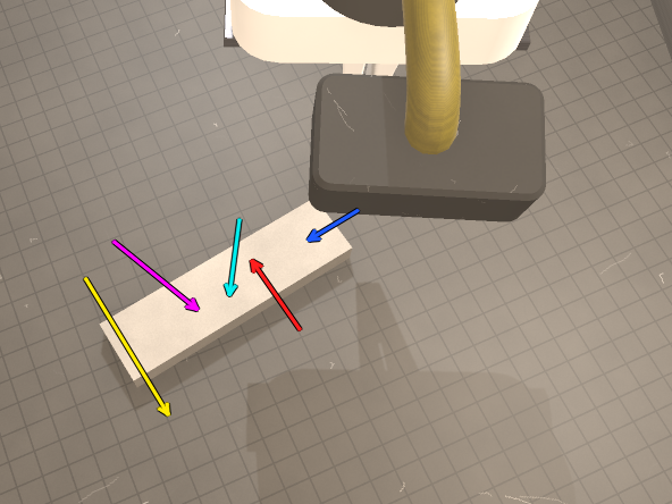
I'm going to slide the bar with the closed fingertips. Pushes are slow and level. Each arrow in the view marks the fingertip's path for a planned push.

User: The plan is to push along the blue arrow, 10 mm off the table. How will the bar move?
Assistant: It slides along with almost no turn.
